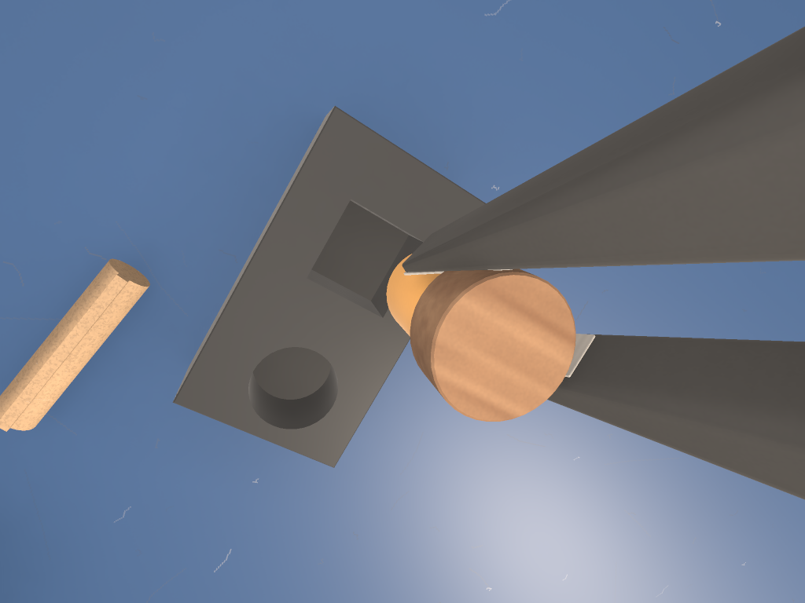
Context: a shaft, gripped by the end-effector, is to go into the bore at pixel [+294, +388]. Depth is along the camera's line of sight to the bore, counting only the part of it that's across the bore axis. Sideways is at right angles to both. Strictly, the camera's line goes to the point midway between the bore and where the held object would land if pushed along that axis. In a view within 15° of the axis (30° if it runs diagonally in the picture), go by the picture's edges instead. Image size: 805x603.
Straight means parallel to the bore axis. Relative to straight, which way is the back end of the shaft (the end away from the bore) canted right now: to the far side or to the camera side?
Far side

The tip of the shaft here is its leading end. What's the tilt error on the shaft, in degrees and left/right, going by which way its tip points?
2° left

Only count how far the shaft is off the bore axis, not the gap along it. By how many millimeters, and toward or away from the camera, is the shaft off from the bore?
10.5 mm toward the camera.

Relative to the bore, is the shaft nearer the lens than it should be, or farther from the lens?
Nearer

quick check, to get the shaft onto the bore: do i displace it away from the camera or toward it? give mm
away from the camera, 10.5 mm

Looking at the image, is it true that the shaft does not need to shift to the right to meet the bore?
Yes

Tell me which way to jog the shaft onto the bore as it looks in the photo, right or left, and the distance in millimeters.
Left, 46.4 millimeters

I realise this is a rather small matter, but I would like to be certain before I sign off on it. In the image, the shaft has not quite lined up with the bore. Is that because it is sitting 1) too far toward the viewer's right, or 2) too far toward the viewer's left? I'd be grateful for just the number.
1
